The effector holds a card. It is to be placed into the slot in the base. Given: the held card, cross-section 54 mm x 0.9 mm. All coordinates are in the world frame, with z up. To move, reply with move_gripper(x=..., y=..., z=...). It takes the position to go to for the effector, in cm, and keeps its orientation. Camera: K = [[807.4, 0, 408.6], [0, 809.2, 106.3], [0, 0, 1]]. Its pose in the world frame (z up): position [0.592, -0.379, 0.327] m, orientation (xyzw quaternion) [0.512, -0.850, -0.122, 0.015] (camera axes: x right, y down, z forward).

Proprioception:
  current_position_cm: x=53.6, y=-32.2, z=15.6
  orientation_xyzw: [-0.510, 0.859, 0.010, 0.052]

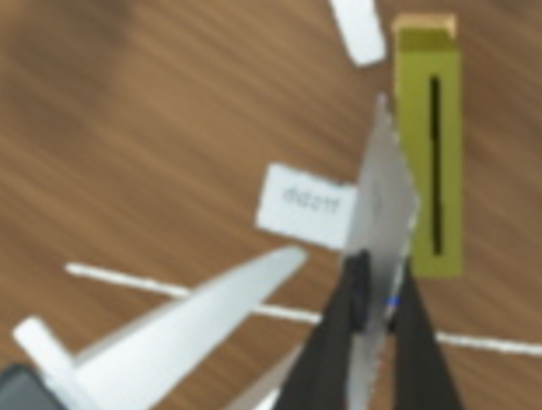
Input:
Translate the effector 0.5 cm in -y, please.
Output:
move_gripper(x=53.6, y=-32.7, z=15.6)
